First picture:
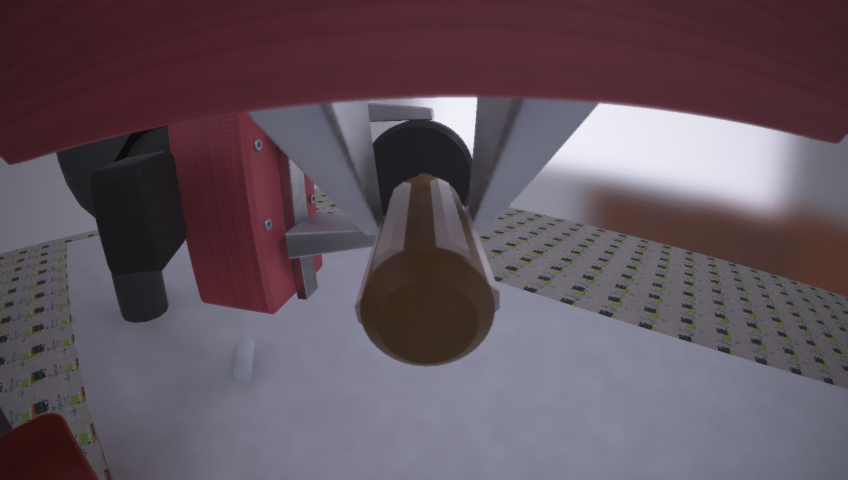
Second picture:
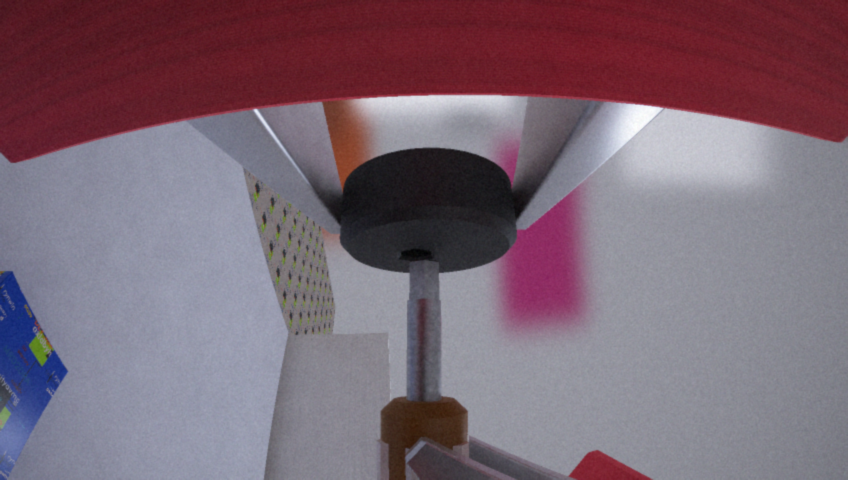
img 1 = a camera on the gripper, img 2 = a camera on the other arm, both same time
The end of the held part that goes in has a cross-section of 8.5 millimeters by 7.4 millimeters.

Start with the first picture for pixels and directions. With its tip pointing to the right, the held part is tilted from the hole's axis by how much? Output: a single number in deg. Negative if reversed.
-5

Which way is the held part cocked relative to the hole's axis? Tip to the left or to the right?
Left

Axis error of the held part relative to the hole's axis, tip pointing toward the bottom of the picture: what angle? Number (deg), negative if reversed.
-1

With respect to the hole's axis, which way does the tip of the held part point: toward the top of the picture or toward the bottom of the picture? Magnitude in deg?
Up, 1 deg

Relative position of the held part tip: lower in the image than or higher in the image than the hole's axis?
Higher

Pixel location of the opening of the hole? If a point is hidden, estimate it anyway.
[424, 187]

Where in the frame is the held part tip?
[424, 182]

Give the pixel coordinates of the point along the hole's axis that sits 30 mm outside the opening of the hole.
[417, 207]

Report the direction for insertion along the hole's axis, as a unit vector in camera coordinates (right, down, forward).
[0.08, -0.35, 0.94]

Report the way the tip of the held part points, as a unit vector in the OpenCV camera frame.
[0.00, -0.36, 0.93]

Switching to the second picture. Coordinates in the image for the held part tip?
[424, 261]

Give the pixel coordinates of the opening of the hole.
[415, 255]

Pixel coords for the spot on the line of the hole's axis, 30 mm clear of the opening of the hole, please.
[417, 374]

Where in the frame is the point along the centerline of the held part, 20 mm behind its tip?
[424, 340]

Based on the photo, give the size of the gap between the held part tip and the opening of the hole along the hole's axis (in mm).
2 mm

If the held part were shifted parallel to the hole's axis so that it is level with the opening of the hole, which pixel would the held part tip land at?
[423, 255]

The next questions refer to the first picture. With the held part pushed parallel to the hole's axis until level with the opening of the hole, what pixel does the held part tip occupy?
[424, 181]

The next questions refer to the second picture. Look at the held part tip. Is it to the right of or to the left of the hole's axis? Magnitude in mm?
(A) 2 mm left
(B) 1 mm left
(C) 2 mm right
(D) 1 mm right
C

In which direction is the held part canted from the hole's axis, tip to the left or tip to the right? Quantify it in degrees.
Right, 1 deg

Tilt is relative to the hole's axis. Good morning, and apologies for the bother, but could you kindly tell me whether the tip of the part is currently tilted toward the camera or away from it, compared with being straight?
Toward

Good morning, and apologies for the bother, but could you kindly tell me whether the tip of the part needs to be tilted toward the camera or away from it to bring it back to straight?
Away
